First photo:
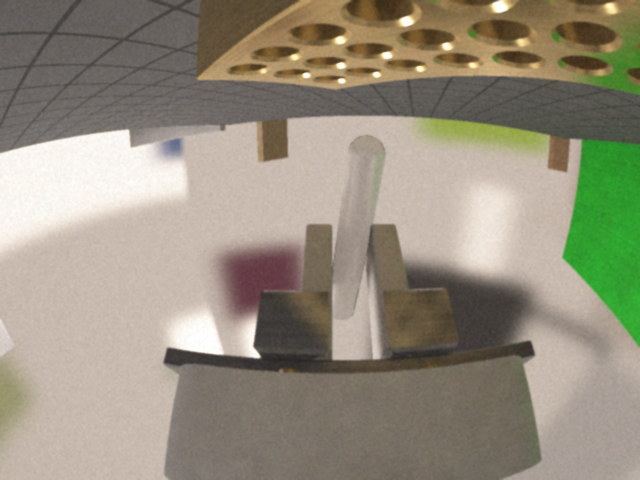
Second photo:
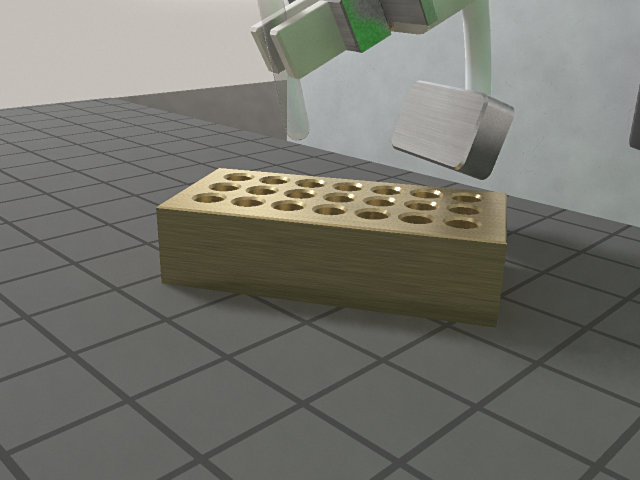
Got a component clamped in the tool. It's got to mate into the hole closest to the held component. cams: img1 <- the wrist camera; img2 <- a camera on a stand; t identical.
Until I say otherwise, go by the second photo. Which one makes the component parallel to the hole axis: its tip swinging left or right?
left
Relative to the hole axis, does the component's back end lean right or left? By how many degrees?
left, 13°
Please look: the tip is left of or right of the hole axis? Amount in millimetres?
left, 0.4 mm
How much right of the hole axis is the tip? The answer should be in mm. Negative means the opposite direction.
-0.4
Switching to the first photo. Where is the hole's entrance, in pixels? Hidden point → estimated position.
(369, 51)
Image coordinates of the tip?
(369, 136)
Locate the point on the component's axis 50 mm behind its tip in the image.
(347, 269)
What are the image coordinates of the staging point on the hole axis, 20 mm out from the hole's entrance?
(370, 113)
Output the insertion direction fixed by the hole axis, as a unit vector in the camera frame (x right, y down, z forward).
[-0.01, -0.93, -0.36]
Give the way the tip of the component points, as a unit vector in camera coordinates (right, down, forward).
[0.10, -0.84, -0.53]
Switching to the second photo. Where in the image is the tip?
(300, 139)
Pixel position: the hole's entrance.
(300, 193)
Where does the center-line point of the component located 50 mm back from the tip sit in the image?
(277, 32)
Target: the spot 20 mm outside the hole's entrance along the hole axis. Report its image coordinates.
(300, 154)
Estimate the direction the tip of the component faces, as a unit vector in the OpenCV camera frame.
[0.20, 0.91, 0.35]
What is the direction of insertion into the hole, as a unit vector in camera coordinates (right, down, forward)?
[-0.02, 0.93, 0.37]
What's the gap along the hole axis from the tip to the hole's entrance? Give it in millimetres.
26.8 mm
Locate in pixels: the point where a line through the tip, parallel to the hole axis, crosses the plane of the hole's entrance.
(299, 193)
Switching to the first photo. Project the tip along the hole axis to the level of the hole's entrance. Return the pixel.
(368, 51)
